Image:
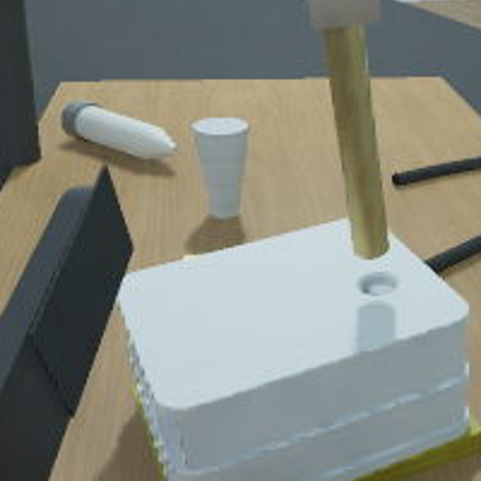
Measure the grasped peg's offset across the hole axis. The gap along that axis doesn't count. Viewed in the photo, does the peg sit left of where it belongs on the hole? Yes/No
Yes
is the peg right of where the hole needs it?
no
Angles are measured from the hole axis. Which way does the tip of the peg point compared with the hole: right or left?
Right
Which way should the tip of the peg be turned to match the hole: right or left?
Left
